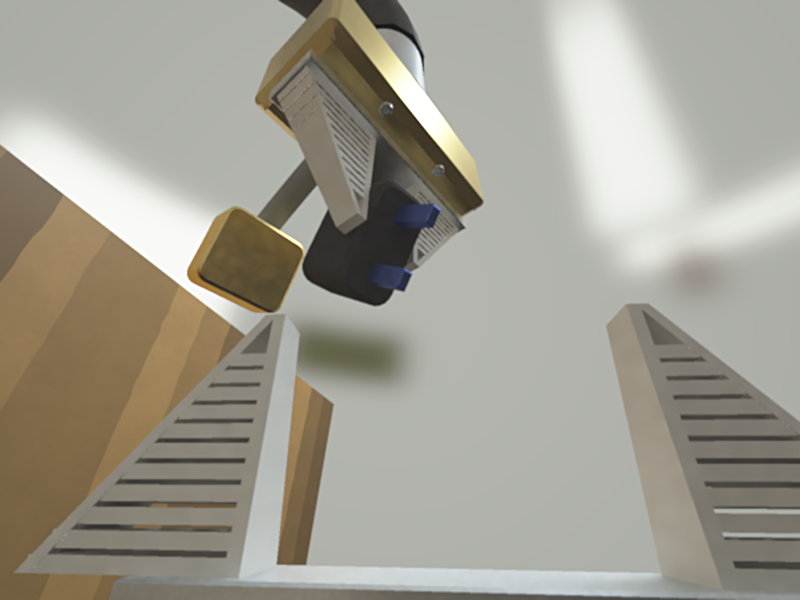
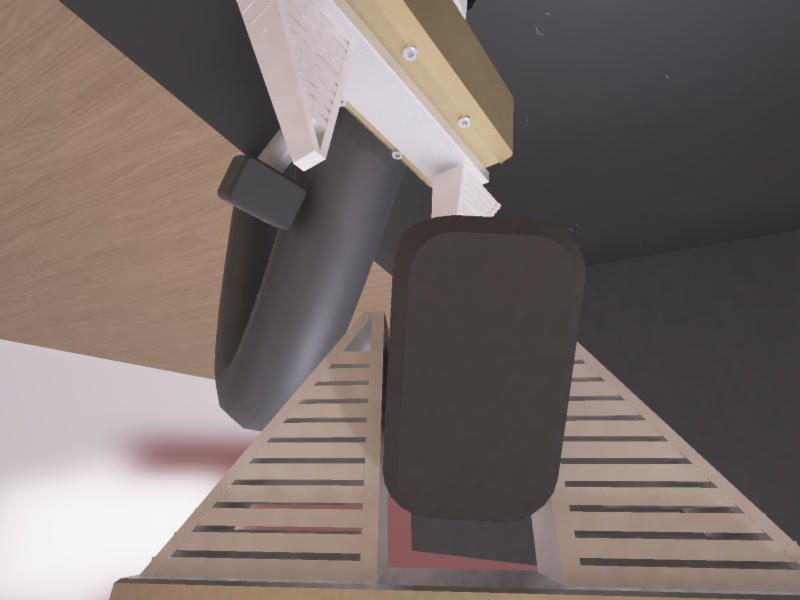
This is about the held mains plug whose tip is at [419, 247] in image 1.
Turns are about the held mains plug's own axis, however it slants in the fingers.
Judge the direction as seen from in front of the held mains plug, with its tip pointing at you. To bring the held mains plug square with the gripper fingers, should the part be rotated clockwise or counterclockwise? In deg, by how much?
clockwise, 5 degrees
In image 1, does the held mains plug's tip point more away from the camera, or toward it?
toward
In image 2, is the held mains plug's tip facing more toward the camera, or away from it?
away
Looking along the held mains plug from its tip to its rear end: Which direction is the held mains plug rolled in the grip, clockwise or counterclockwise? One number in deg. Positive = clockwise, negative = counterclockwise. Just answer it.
-5
